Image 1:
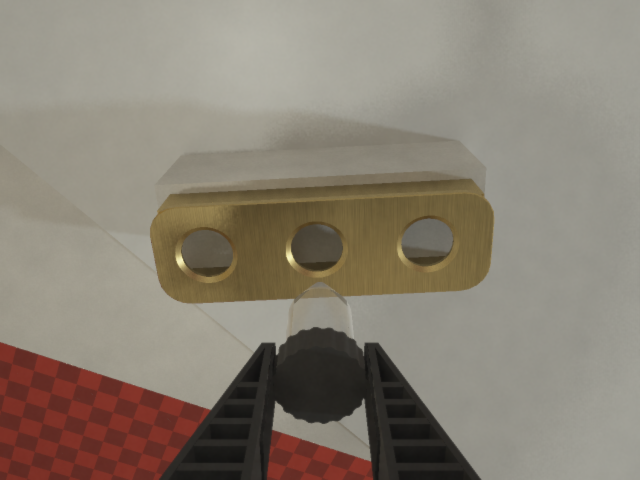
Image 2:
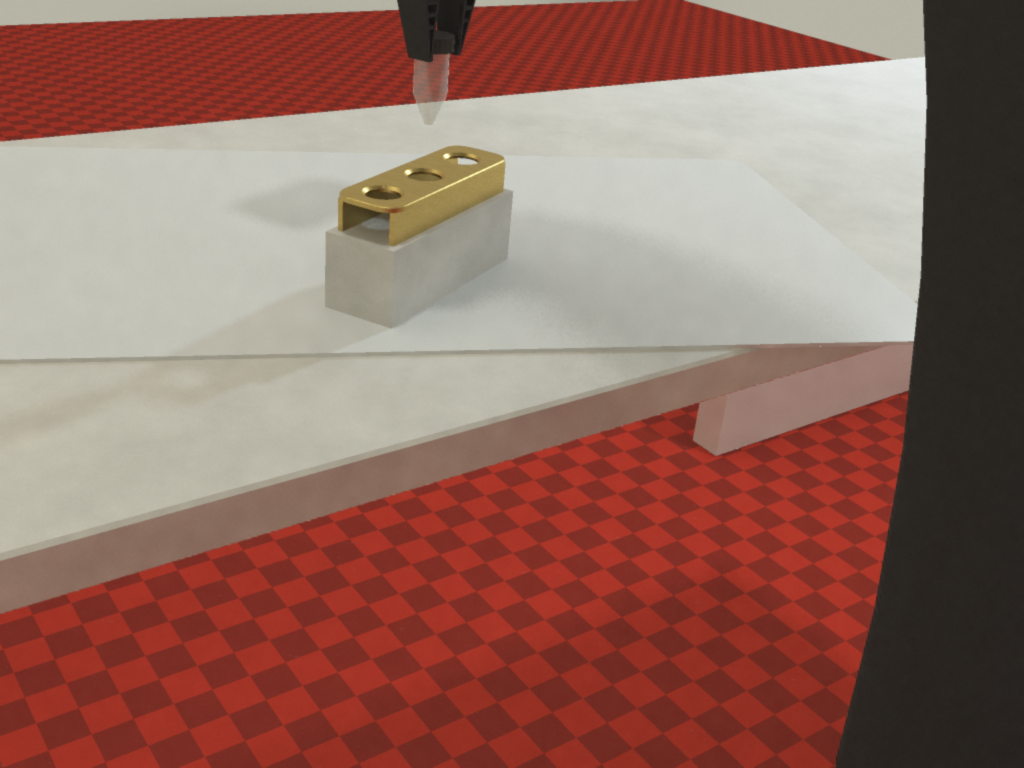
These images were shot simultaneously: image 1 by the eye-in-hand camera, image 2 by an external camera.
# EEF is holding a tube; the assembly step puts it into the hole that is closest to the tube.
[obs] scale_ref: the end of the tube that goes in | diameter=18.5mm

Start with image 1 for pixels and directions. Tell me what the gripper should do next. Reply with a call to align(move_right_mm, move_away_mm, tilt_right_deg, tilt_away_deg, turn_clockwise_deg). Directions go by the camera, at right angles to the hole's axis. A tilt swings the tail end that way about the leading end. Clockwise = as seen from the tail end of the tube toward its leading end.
align(-1.2, 0.0, 0, 0, 0)
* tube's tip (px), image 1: (319, 288)
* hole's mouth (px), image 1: (316, 250)
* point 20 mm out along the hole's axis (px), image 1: (316, 275)
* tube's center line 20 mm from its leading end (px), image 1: (319, 322)
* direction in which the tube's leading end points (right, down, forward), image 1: [0.00, -0.41, 0.91]
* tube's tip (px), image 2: (428, 123)
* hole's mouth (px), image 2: (424, 174)
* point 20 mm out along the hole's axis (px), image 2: (426, 139)
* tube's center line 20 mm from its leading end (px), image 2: (430, 87)
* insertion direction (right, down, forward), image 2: [-0.08, 0.88, 0.47]
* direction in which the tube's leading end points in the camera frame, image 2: [-0.08, 0.88, 0.47]
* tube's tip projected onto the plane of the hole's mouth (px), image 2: (426, 174)
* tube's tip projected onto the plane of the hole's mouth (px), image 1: (319, 250)

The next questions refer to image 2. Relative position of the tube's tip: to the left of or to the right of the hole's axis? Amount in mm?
0.7 mm right
